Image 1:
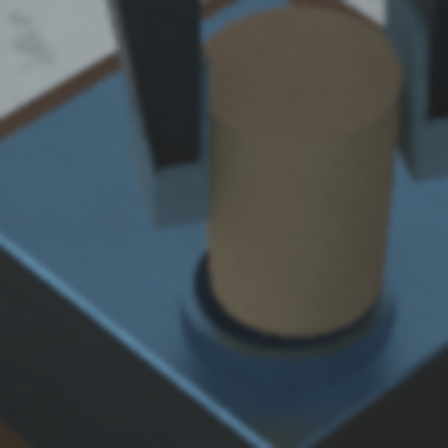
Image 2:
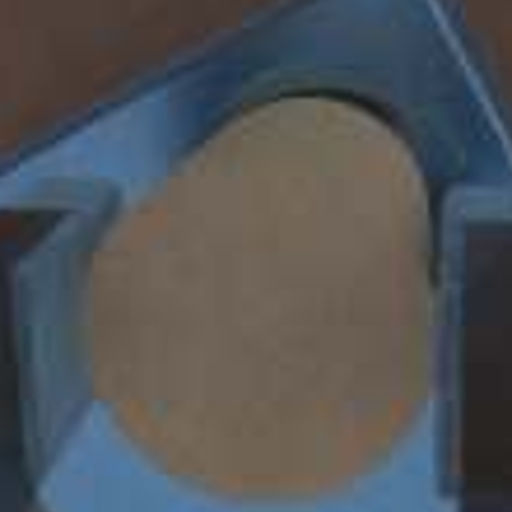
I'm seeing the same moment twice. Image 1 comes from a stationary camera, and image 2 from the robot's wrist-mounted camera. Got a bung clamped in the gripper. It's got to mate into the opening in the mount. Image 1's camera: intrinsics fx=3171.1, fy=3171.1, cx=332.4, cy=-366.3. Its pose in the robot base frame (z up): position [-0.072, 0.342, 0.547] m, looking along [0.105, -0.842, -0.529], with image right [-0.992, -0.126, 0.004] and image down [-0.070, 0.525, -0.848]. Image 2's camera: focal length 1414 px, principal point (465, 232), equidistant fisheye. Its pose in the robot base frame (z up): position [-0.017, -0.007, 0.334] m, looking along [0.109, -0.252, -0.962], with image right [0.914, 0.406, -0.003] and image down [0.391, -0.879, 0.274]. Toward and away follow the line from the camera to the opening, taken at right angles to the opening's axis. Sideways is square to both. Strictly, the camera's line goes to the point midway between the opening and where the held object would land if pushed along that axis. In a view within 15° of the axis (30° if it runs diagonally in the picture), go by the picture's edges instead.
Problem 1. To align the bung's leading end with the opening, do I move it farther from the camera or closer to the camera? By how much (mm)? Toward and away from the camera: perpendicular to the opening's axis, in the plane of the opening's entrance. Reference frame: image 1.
0 mm
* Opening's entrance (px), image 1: (287, 281)
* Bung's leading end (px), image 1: (297, 273)
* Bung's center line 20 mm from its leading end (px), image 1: (297, 184)
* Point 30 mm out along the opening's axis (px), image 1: (286, 148)
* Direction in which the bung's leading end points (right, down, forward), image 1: [-0.01, 0.85, 0.53]
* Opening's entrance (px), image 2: (323, 216)
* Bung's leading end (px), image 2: (308, 216)
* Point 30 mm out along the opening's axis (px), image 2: (295, 292)
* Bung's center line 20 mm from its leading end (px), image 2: (288, 263)
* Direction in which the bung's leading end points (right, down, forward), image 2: [0.00, -0.27, 0.96]
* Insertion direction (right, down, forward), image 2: [0.00, -0.27, 0.96]
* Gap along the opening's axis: 2 mm
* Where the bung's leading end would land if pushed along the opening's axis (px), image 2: (310, 211)
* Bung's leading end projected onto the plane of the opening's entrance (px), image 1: (297, 282)
